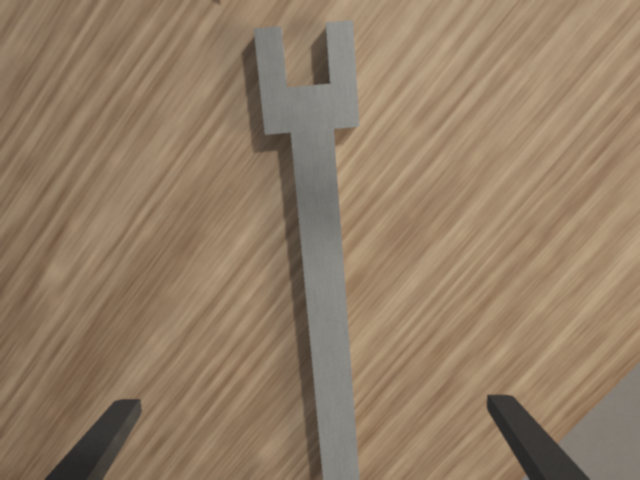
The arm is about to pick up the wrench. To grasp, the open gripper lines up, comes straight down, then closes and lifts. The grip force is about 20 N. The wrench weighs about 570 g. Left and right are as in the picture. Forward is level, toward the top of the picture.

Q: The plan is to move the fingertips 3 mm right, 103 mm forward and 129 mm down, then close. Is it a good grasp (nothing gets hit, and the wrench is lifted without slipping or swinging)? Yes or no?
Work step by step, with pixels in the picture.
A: Open fingertips: (223, 65) and (416, 64)
Their height above the table: 4 mm
Way in: clear.
The fingers overlap it by 9 mm from their tips.
Width at the pads: 46 mm
Once gripped, the pads press on it head-on.
Weight: about 570 g
Center of mass: (322, 257), 97 mm horizontally from the middle of where it's gripped
That's more twist than the pads can resist.
Answer: No

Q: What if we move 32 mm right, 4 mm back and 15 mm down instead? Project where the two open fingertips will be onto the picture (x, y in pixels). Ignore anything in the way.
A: (265, 387) and (573, 384)

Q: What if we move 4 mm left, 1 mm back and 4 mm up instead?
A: (122, 416) and (477, 411)

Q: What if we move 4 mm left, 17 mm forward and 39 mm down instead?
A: (164, 295) and (438, 292)

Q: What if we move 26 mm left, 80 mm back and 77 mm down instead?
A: (156, 466) and (359, 463)

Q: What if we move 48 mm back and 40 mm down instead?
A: (189, 460) and (439, 456)

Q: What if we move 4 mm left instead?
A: (125, 405) and (471, 400)

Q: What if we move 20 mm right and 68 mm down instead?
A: (248, 311) and (476, 308)
